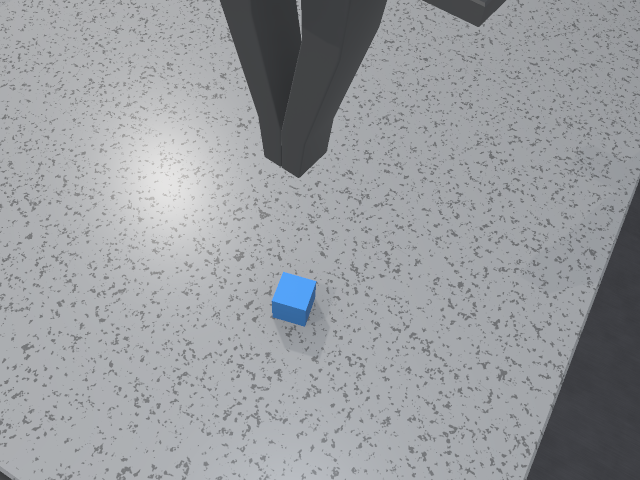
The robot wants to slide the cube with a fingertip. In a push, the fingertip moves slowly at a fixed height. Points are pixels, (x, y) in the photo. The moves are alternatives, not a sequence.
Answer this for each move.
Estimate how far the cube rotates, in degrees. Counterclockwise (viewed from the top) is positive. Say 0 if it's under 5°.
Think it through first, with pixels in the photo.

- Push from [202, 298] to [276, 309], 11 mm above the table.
Center of mass: [294, 299]
Looking along the push, its line passes 9 mm right of the center of mass.
Pushing on the right turns it counterclockwise.
Answer: 31

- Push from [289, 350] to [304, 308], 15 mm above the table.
Center of mass: [294, 299]
Looking along the push, its line passes 9 mm right of the center of mass.
Pushing on the right turns it counterclockwise.
Answer: 30
